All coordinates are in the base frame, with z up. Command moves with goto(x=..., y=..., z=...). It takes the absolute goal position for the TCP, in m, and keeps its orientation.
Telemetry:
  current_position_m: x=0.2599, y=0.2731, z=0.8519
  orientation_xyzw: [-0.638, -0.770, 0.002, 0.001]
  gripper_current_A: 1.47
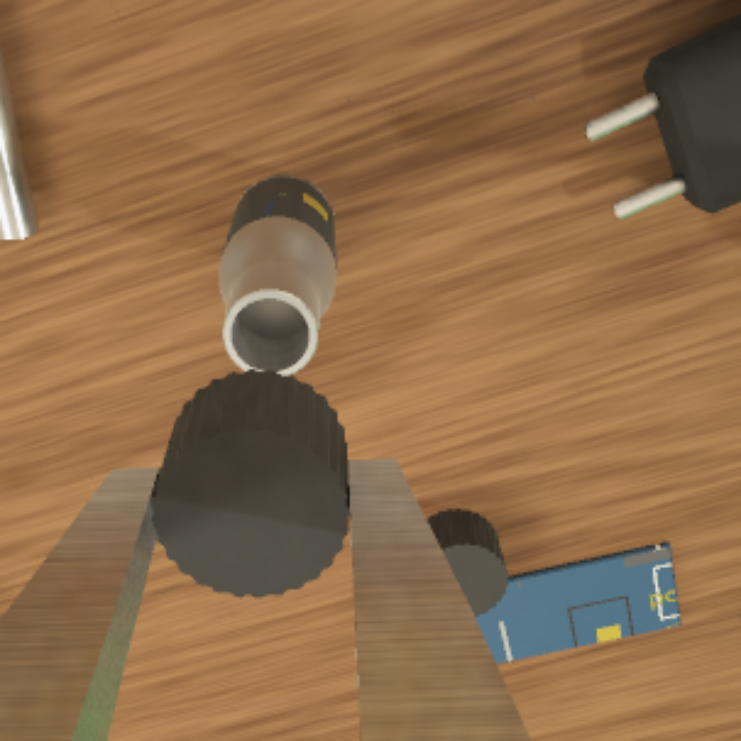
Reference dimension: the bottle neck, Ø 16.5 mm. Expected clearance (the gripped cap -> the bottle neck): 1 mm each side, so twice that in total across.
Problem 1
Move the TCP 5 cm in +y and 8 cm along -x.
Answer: goto(x=0.1799, y=0.3231, z=0.8519)
